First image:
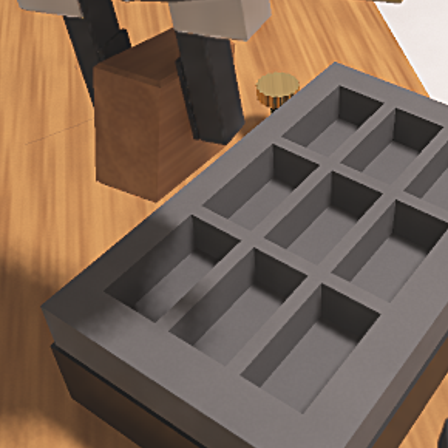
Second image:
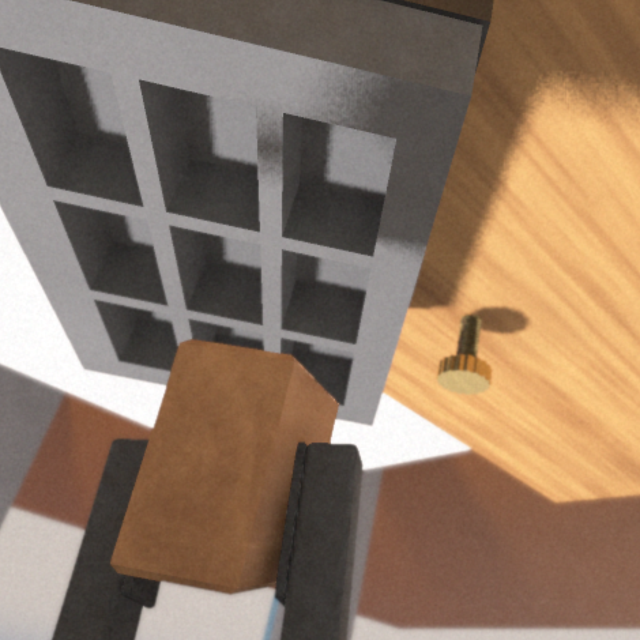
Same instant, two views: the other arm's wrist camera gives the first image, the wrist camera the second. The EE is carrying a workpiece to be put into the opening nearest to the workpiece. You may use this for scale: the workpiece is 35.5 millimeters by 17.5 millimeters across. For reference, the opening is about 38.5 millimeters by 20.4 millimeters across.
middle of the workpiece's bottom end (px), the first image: (165, 165)
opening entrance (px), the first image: (174, 265)
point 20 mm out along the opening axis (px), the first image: (165, 217)
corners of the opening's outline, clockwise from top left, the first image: (102, 291), (191, 214), (241, 240), (155, 323)
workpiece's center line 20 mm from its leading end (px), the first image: (167, 96)
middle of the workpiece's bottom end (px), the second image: (271, 372)
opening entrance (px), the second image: (333, 192)
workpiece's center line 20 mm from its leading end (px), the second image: (238, 496)
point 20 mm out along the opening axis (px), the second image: (309, 276)
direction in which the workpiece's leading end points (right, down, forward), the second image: [0.17, -0.91, 0.37]
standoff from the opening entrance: 39.1 mm
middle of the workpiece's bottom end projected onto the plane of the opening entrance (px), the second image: (323, 196)
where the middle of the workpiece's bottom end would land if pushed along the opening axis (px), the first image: (182, 264)
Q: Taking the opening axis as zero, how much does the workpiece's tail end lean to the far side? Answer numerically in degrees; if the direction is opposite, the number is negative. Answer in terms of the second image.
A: 14
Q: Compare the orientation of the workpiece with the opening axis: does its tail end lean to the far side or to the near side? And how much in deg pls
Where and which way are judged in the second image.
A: far side, 14 degrees
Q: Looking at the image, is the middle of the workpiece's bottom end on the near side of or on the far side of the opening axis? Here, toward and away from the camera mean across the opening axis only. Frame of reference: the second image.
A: far side
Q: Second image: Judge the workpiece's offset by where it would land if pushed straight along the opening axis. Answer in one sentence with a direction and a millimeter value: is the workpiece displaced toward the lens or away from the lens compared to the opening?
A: It is displaced 1.9 mm away from the lens.
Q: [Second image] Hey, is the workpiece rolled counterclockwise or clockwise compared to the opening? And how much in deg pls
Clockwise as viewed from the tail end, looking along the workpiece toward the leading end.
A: counterclockwise, 11 degrees
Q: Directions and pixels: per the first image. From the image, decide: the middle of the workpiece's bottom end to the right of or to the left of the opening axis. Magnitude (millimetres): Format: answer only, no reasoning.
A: right, 2.5 mm
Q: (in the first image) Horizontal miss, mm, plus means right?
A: 2.5 mm
